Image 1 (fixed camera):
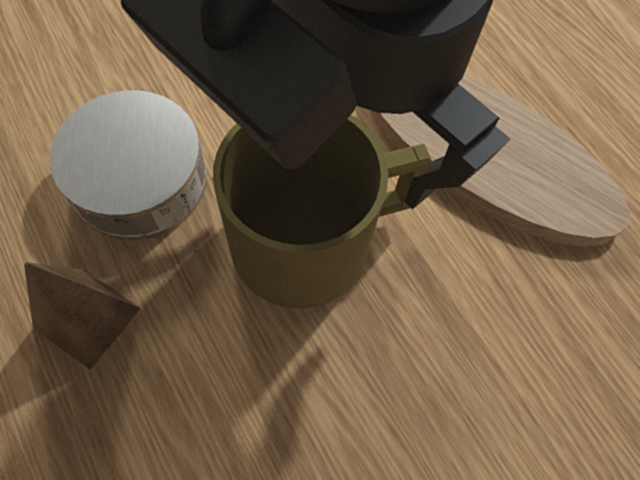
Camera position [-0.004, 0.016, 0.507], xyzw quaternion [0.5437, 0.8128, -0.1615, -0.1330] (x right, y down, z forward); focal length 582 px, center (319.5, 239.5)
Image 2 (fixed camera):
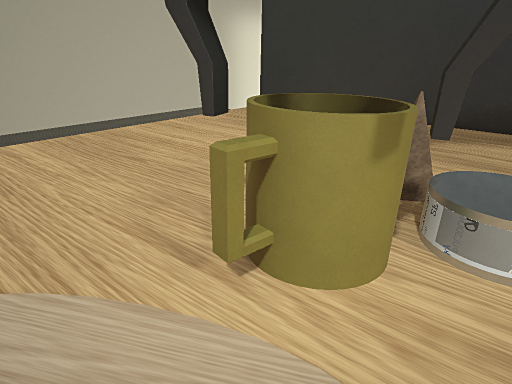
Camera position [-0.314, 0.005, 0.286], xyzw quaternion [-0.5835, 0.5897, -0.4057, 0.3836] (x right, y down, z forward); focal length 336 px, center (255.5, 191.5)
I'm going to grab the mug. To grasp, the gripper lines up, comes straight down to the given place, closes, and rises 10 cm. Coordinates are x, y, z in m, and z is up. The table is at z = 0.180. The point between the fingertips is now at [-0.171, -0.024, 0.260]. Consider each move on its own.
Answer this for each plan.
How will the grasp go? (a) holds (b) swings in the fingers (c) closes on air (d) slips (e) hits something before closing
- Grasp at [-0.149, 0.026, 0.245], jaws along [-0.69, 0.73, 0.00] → e
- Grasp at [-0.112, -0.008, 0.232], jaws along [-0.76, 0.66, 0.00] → d
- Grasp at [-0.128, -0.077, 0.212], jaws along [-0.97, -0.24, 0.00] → d
